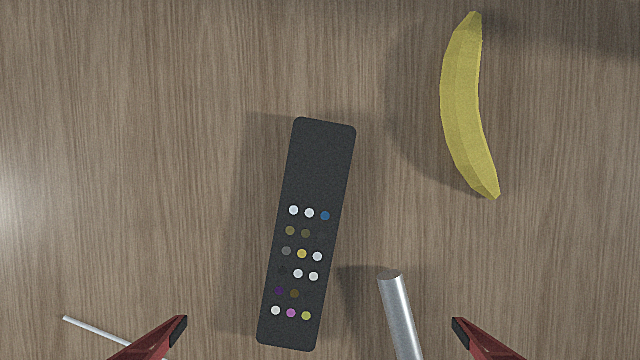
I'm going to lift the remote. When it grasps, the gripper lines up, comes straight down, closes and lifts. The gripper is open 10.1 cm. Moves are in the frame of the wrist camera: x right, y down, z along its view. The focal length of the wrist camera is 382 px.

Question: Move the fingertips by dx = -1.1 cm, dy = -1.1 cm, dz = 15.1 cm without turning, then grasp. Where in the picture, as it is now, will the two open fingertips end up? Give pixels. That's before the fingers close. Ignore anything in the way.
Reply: (241, 234) and (370, 235)

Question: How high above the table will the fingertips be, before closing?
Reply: 1.1 cm

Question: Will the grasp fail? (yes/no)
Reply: no

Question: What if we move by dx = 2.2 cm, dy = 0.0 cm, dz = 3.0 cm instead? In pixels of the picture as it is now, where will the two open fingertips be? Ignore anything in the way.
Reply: (257, 296) and (476, 297)

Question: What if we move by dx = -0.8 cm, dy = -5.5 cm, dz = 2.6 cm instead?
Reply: (189, 176) and (414, 177)
